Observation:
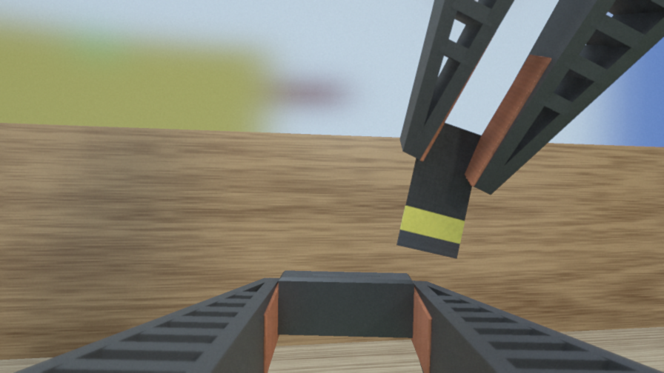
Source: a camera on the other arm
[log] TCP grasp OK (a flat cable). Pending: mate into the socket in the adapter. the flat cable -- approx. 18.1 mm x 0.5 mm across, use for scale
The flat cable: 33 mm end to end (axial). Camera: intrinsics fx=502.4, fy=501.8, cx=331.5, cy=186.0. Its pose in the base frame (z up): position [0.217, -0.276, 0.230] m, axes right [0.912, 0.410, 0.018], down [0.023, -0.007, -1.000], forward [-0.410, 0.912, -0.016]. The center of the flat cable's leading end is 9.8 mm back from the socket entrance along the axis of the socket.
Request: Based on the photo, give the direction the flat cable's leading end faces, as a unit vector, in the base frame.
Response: [-0.15, -0.17, -0.97]
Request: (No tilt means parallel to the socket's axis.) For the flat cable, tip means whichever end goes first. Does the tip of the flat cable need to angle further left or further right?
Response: Further right
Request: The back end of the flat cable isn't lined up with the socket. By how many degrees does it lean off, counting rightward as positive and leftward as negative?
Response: +11°
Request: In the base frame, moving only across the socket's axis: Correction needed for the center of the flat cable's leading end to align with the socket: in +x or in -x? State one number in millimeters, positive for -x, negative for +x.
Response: +24
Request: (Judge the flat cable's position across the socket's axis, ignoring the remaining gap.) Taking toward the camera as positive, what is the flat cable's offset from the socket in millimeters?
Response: 13 mm
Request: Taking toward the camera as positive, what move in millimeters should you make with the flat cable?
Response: -13 mm
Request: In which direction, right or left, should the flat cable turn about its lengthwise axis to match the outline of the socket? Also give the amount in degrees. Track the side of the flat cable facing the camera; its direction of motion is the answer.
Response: 23° left
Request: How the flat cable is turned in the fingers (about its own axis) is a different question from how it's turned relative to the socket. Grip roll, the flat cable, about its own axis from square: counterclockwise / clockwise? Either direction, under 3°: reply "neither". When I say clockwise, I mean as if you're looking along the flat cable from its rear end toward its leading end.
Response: counterclockwise
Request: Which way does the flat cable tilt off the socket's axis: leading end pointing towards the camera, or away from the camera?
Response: towards
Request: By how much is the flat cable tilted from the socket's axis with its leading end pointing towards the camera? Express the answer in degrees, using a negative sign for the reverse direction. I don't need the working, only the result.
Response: +8
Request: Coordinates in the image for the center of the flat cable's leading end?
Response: (427, 252)
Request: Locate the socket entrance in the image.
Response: (346, 275)
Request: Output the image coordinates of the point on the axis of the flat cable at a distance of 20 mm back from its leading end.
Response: (444, 175)
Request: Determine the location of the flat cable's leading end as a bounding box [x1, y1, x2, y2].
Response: [397, 245, 455, 258]
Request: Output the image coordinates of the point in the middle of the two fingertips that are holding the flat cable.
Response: (442, 165)
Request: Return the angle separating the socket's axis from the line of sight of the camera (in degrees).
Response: 77
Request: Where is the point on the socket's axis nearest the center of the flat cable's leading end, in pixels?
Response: (346, 241)
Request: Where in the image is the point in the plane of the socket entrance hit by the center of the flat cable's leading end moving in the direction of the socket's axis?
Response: (426, 290)
